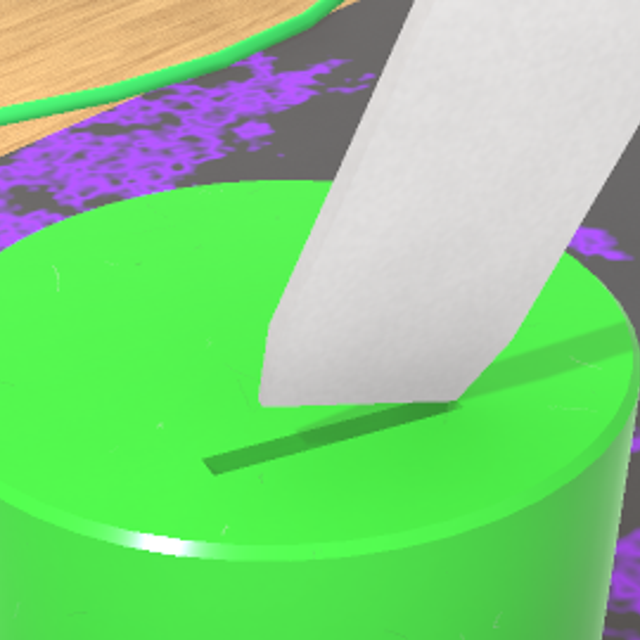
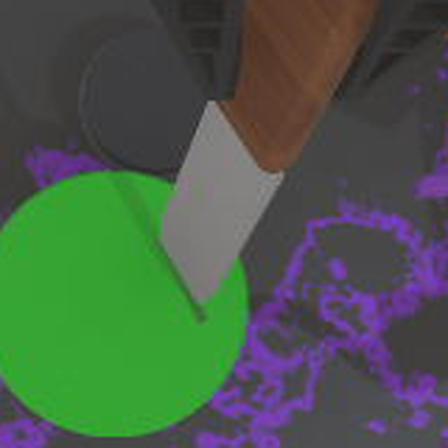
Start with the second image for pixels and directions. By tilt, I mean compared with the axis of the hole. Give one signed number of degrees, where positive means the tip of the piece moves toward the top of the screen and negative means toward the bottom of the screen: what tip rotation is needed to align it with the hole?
21
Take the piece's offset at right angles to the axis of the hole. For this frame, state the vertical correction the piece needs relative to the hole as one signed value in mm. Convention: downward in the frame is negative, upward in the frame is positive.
-2.2 mm
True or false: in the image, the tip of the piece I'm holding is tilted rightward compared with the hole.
False
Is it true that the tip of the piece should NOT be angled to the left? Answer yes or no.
yes
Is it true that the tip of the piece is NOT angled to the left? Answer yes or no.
no
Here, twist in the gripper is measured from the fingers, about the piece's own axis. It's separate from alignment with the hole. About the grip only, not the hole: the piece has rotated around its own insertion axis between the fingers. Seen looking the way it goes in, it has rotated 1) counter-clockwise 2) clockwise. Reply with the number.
1
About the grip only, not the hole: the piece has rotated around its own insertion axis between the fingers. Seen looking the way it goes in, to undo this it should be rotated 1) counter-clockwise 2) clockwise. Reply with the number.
2
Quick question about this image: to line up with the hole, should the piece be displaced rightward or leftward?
It should be displaced rightward.
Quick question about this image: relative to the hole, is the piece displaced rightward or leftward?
It's displaced leftward.
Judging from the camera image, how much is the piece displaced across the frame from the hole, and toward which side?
0.9 mm toward the left
